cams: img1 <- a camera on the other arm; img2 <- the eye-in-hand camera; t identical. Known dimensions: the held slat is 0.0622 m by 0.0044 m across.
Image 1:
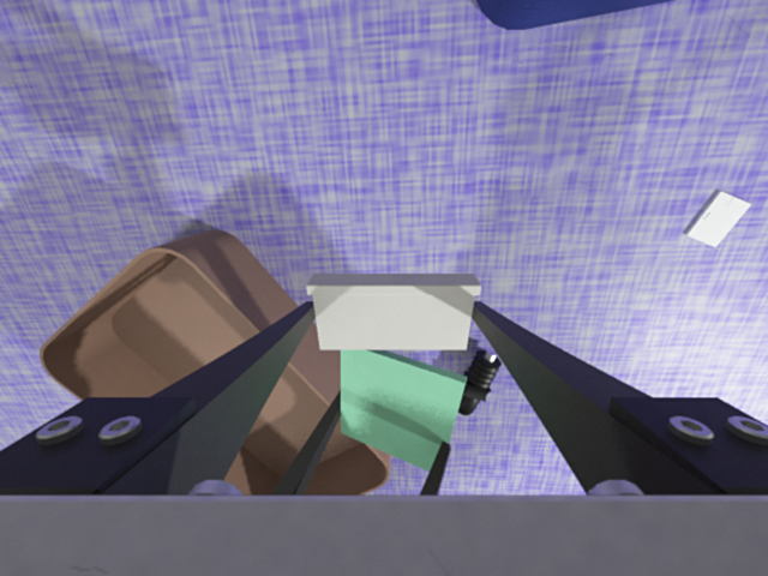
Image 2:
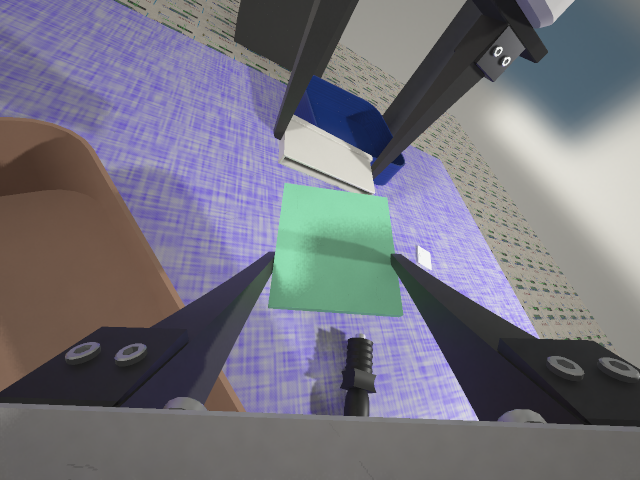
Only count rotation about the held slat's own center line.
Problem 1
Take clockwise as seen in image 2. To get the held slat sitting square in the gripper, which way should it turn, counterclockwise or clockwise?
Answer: counterclockwise
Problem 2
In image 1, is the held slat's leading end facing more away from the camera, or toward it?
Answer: toward
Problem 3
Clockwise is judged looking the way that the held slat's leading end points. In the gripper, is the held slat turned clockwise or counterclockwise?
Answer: clockwise
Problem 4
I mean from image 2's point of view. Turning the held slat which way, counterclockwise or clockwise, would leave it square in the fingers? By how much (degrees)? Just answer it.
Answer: counterclockwise, 11.4 deg
